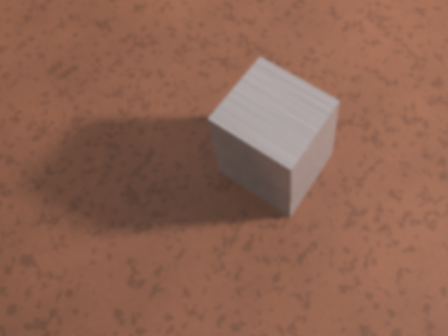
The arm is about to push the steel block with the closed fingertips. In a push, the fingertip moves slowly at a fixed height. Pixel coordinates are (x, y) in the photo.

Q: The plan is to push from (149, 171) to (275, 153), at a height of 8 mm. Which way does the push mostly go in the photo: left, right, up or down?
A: right

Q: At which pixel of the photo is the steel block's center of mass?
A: (275, 138)

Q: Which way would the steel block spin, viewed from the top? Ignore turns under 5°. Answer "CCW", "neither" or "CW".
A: neither
